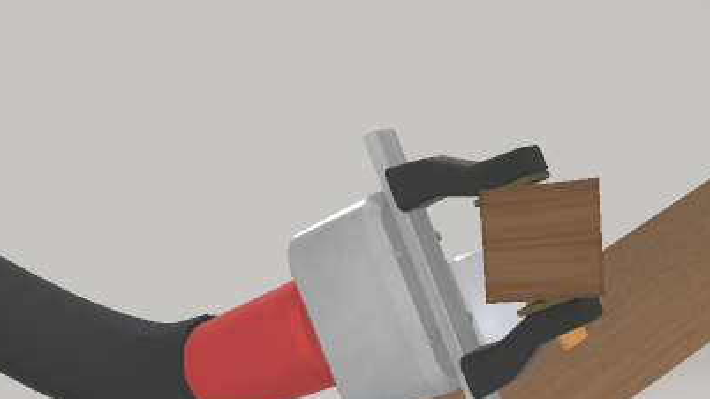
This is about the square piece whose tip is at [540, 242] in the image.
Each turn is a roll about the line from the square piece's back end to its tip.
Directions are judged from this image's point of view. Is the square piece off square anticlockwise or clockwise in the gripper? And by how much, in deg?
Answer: Clockwise, 17.7°
